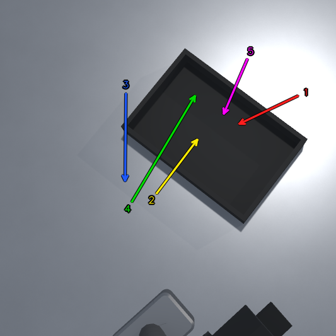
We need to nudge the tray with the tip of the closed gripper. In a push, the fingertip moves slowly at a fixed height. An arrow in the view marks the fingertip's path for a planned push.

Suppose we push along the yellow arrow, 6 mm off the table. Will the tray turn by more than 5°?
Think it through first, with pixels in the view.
The push goes from [156, 193] to [197, 139].
In the view, it goes mostly up.
The center of mass is at [214, 136].
The push's line passes left of the center of mass.
Pushing up, left of the center of mass, turns it clockwise.
Answer: Yes
